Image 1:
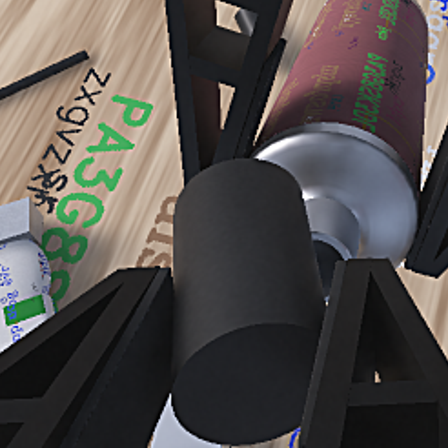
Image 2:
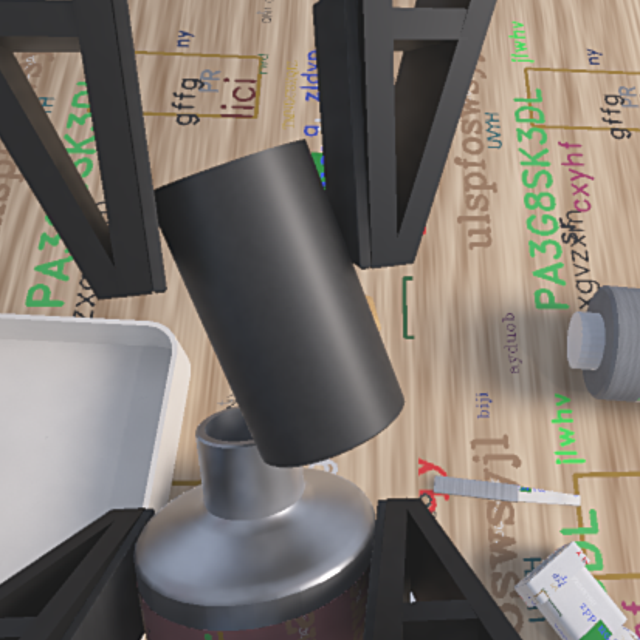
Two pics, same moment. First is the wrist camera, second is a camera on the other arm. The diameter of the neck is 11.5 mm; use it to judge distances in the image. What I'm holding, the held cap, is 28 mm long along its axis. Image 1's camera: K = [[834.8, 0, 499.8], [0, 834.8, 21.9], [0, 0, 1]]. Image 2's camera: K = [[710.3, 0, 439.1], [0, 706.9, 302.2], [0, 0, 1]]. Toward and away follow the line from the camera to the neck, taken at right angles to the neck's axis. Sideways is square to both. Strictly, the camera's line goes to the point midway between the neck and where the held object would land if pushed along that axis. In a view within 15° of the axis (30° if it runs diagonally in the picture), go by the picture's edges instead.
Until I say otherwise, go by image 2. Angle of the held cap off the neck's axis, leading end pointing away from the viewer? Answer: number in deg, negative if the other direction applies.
-6.0
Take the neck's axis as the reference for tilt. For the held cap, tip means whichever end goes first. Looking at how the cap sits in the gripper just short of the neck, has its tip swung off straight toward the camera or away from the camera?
Its tip has swung 6.0° toward the camera.
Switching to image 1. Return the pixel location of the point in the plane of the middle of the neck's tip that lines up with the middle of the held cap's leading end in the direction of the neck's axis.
(244, 200)
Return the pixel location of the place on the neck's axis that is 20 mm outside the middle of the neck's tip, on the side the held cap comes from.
(283, 374)
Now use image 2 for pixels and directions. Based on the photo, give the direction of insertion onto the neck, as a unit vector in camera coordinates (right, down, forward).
[0.03, 0.96, 0.27]
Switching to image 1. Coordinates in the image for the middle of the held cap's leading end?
(240, 209)
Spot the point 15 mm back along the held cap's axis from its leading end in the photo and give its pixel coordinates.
(248, 291)
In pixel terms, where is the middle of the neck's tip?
(310, 269)
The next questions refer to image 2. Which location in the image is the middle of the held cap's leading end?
(334, 428)
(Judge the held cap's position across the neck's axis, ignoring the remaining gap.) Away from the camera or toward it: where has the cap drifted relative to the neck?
Toward it
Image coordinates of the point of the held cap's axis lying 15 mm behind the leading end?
(280, 296)
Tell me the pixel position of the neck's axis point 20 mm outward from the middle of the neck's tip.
(228, 252)
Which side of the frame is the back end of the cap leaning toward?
Left
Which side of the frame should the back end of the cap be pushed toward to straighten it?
Right
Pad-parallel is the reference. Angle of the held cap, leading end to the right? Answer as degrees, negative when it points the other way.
15.4
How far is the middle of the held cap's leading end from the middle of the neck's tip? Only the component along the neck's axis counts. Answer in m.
0.0024 m
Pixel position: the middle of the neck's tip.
(247, 422)
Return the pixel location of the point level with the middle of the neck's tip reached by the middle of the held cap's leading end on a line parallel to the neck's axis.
(336, 448)
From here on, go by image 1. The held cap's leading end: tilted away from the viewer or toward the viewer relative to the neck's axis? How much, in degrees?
2.1° toward
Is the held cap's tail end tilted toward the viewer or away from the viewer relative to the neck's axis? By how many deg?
2.1° away
